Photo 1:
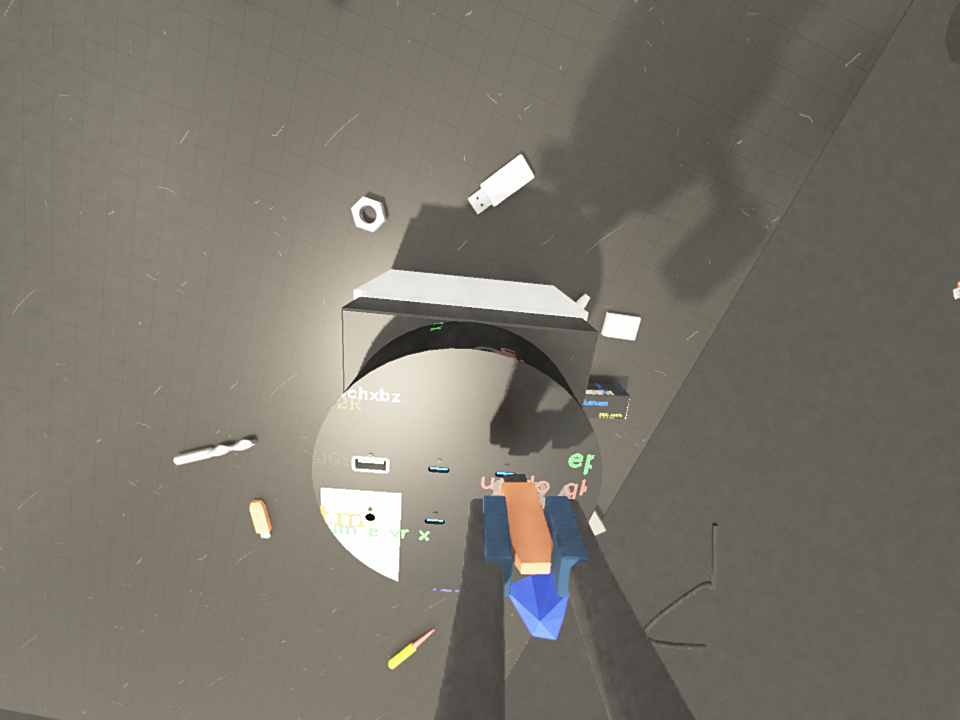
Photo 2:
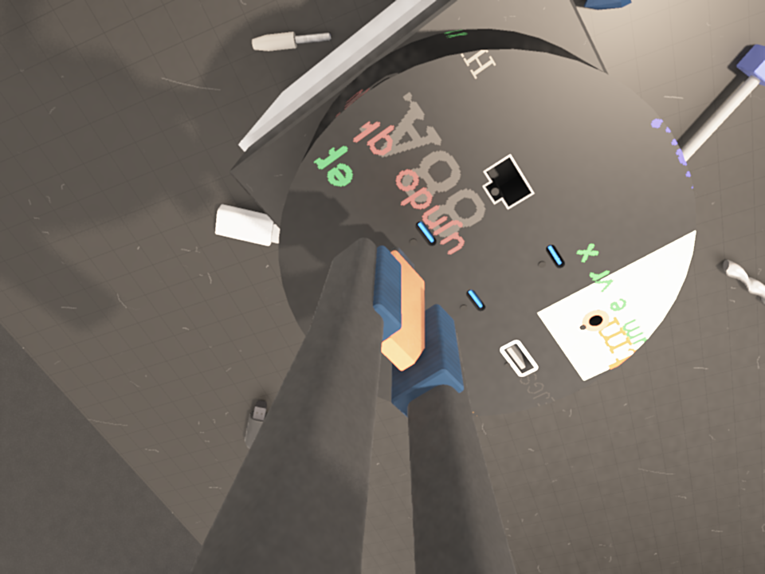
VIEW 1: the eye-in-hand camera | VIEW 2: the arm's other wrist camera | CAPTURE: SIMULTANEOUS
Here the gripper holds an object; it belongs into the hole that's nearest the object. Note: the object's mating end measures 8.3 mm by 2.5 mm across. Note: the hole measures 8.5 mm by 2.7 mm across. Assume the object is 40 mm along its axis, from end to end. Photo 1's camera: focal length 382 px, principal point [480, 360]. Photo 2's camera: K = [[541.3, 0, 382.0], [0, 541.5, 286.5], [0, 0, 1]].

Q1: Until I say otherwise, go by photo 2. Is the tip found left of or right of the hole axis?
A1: Left
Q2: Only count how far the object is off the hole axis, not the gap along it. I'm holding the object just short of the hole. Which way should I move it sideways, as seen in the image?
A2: Right.
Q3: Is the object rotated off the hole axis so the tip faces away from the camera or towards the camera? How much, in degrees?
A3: 1° away
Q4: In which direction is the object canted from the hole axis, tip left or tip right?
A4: Right
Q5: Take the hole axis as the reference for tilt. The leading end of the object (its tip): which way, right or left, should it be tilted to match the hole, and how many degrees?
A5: Left, 2°
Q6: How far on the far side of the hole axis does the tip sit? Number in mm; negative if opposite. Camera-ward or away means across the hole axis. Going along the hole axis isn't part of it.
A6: 1.9
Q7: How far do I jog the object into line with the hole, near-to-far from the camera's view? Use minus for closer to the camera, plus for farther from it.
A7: -1.9 mm
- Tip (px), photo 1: [514, 476]
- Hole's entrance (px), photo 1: [505, 474]
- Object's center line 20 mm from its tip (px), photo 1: [523, 514]
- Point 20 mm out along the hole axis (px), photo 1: [510, 510]
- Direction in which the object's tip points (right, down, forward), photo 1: [-0.05, -0.32, 0.95]
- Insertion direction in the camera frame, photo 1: [-0.02, -0.34, 0.94]
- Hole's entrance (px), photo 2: [426, 233]
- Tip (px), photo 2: [402, 258]
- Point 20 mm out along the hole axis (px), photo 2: [429, 270]
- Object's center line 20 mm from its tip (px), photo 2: [399, 299]
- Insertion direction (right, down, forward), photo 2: [0.03, -0.52, 0.85]
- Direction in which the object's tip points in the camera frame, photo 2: [0.07, -0.51, 0.86]
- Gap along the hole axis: 9.6 mm
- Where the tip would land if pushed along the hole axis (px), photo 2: [402, 241]
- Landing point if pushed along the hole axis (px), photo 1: [512, 461]
